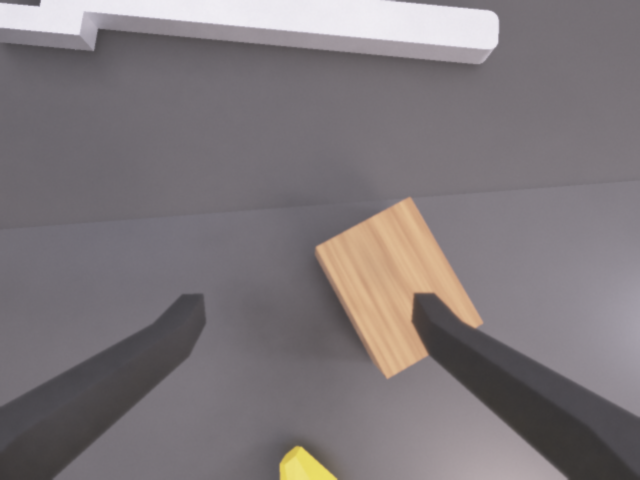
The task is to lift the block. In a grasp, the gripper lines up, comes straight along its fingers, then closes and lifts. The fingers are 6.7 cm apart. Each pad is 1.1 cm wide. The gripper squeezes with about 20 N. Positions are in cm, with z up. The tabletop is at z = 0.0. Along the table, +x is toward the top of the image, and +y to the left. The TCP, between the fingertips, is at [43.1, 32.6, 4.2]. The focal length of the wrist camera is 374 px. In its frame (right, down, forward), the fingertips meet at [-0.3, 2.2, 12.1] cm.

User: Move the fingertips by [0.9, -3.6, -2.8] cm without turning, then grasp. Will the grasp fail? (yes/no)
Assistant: no

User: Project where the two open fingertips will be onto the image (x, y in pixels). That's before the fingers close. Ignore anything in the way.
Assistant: [316, 283] and [481, 282]
